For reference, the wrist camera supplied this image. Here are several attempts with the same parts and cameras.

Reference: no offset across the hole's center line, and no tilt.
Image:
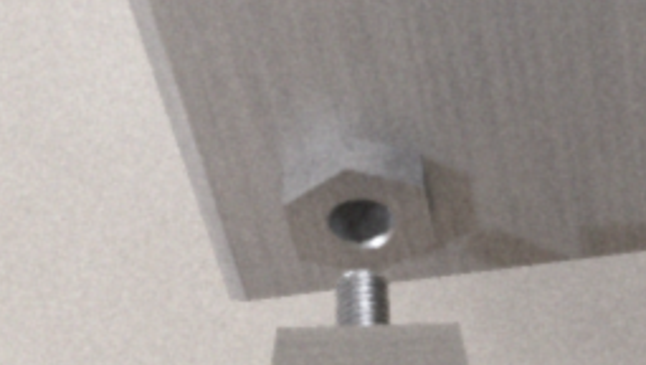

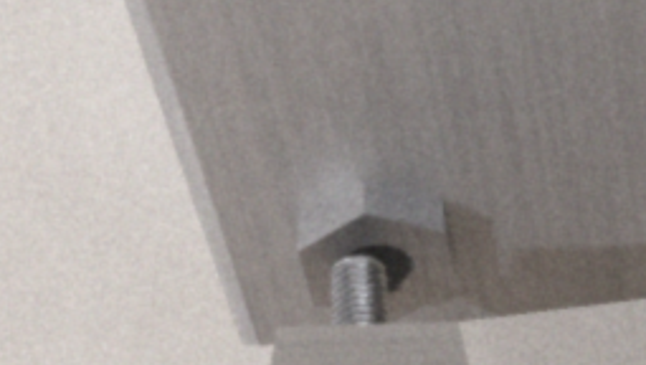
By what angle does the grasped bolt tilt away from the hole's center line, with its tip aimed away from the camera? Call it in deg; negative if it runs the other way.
-7
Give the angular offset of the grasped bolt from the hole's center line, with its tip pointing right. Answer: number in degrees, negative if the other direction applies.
-1
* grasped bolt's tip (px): [358, 270]
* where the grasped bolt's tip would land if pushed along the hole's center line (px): [358, 266]
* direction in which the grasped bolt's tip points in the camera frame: [-0.02, -0.72, 0.69]
